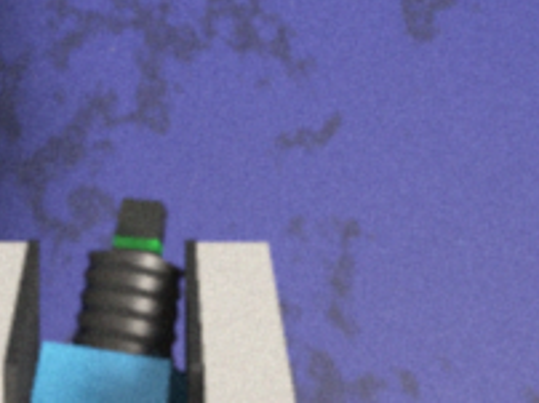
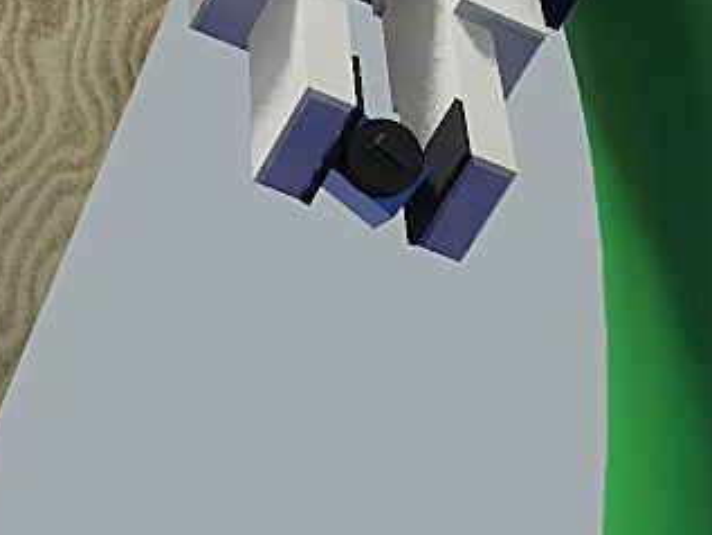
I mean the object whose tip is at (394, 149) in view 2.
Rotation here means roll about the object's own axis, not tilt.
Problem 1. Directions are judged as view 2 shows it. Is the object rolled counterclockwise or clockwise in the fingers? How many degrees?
Clockwise, 19°
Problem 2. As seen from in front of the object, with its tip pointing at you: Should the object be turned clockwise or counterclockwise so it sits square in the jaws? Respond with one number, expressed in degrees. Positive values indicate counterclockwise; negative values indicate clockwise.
19
